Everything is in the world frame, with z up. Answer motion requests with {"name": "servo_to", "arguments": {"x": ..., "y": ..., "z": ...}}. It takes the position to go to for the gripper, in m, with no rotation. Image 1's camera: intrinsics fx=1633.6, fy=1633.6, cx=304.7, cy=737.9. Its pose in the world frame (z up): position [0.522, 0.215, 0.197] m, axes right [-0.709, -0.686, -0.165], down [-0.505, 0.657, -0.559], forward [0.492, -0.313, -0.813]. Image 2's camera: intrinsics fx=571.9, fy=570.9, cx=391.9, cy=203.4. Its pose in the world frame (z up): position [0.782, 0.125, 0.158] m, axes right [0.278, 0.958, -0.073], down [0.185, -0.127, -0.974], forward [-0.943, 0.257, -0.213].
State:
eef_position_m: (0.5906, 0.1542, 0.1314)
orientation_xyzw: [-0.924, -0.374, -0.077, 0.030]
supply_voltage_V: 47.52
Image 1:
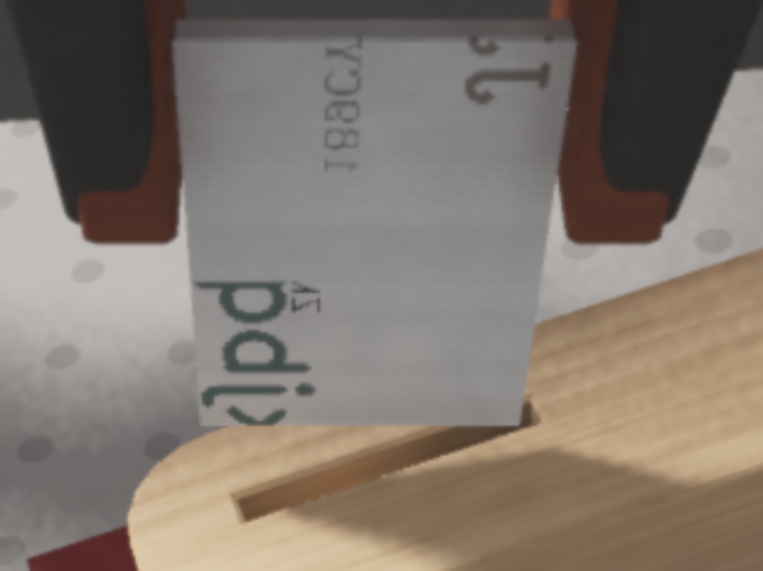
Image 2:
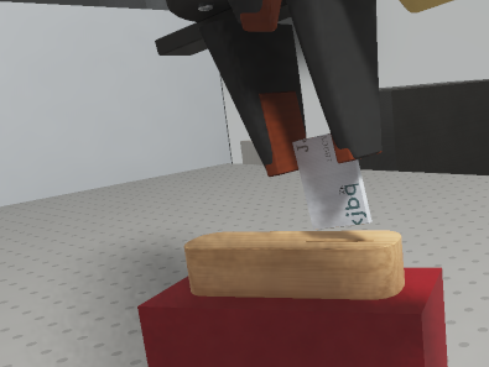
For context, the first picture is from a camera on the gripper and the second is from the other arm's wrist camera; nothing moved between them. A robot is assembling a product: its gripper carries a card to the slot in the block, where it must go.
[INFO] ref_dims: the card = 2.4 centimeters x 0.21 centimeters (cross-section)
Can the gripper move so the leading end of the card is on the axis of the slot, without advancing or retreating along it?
{"name": "servo_to", "arguments": {"x": 0.5899, "y": 0.1527, "z": 0.1314}}
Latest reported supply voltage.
47.52 V
